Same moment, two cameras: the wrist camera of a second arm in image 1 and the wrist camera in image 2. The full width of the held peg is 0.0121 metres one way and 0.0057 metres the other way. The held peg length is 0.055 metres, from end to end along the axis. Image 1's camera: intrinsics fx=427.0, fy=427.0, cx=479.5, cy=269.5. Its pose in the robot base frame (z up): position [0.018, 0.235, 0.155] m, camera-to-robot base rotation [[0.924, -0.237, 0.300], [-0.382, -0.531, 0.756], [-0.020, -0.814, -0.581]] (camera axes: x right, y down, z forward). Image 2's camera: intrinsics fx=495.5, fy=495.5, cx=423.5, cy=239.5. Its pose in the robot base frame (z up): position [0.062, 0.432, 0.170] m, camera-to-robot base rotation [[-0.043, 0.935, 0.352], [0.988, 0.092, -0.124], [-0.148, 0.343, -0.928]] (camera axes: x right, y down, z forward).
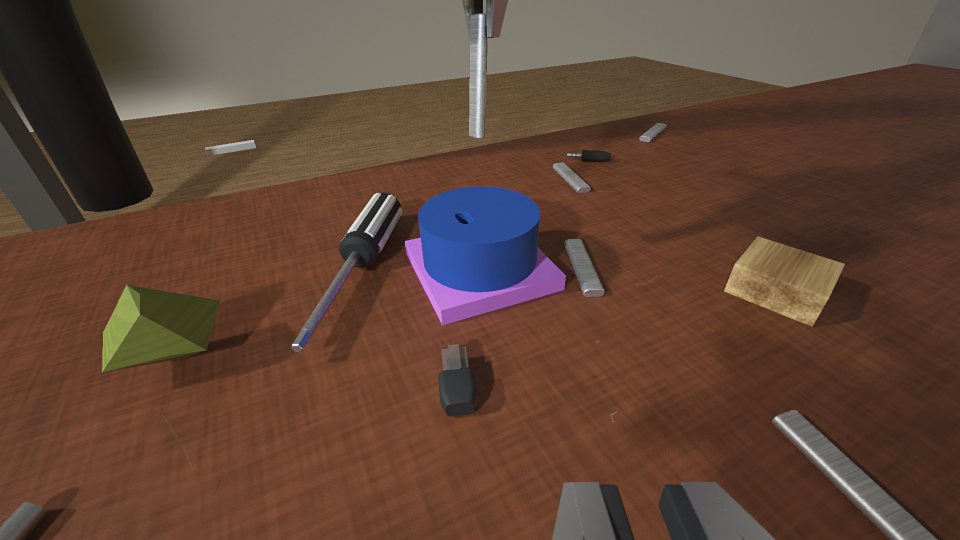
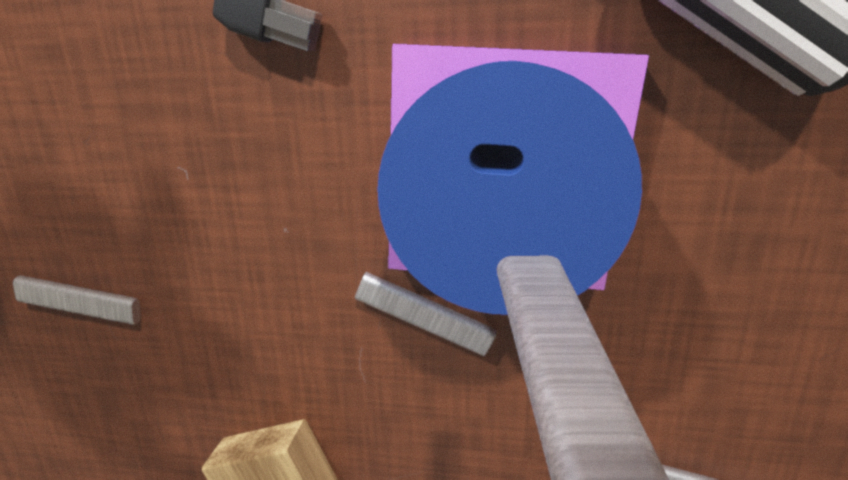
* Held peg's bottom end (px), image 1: [476, 137]
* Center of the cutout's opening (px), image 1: [463, 217]
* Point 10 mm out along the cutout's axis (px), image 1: [463, 201]
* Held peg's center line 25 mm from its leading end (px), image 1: [477, 84]
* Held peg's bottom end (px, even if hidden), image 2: [528, 267]
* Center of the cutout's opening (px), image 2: [496, 159]
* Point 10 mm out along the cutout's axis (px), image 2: [495, 167]
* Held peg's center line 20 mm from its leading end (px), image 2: [553, 334]
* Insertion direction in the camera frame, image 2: [0.15, -0.34, 0.93]
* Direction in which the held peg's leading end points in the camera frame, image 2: [0.00, -0.45, 0.89]
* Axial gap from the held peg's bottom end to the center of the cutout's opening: 0.041 m
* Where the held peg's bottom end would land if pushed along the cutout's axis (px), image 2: [521, 206]
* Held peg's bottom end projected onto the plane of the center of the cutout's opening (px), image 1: [478, 207]
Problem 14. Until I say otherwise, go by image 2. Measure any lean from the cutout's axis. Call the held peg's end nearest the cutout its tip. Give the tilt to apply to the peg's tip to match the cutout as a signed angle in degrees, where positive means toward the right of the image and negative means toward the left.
+9°
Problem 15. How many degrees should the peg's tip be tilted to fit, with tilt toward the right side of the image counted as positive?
9°
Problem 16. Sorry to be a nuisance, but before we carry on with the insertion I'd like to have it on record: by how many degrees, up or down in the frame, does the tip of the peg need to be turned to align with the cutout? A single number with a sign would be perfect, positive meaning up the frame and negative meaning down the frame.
-7°
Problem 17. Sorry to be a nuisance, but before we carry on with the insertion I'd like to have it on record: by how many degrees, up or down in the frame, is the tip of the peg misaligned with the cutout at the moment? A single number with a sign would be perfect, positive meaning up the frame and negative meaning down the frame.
+7°
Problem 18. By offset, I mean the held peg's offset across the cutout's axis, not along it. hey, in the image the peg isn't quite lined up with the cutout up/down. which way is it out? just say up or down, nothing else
down
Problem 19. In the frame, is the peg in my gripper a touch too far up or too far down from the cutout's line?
down
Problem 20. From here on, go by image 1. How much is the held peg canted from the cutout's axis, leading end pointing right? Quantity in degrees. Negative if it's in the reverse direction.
-3
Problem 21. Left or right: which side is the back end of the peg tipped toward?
Right
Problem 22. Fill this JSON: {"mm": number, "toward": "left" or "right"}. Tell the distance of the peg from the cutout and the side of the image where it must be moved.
{"mm": 9, "toward": "left"}
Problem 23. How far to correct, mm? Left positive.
9 mm
